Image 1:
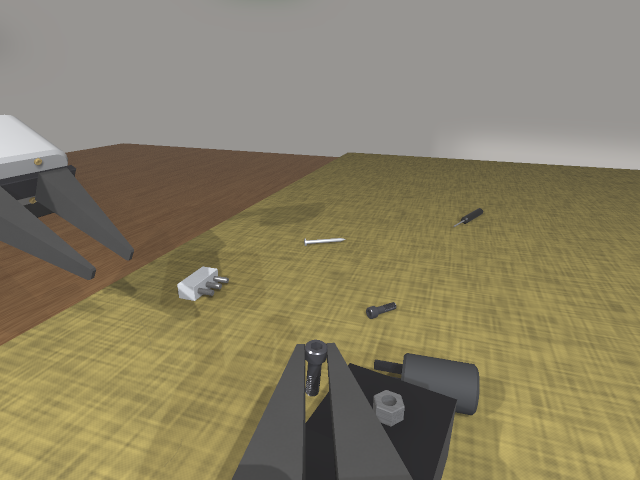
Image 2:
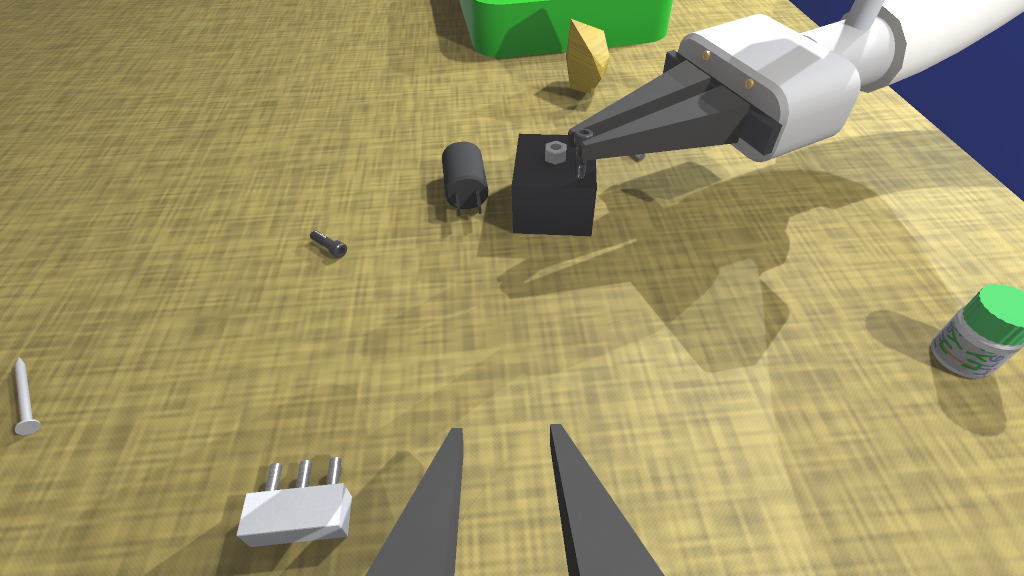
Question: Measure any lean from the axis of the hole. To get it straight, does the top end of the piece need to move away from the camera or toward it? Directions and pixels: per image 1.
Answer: Away
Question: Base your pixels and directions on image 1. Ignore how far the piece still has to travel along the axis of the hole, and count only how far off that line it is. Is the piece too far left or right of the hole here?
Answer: left
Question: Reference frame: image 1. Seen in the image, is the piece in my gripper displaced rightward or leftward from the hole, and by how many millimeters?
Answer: Leftward, 33 mm
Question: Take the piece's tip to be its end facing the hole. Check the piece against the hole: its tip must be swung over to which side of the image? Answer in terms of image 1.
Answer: Right
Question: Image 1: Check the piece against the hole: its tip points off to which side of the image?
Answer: Left
